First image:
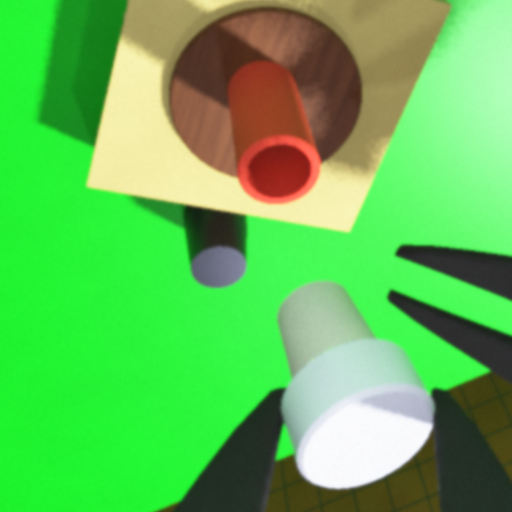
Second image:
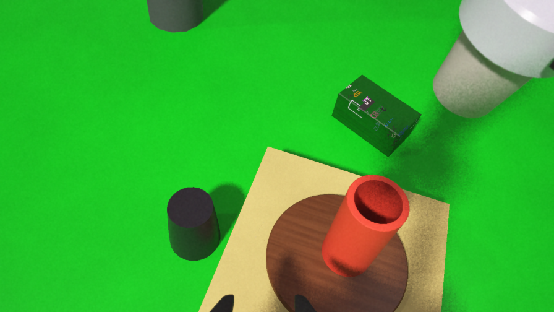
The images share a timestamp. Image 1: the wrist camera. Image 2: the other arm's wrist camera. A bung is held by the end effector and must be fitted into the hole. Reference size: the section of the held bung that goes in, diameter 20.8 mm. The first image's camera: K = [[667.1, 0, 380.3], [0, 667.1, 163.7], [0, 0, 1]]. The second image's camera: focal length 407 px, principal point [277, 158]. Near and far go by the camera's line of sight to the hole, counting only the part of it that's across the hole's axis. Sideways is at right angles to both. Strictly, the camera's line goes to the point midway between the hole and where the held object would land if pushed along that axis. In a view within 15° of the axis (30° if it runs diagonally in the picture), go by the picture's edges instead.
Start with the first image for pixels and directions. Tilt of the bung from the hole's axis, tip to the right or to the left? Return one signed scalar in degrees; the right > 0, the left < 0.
-8
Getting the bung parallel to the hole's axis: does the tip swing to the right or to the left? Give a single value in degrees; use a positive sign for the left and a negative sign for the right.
-8
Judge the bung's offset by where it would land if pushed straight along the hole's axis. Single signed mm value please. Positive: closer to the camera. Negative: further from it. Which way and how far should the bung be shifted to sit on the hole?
-4.1
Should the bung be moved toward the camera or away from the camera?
away from the camera
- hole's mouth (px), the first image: [279, 171]
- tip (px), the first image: [314, 310]
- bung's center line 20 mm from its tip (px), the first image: [340, 372]
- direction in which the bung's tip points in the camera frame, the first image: [-0.37, -0.51, 0.78]
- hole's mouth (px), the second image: [378, 201]
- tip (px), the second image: [463, 91]
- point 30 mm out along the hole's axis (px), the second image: [403, 161]
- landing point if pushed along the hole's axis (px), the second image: [388, 202]
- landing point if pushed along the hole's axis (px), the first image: [280, 160]
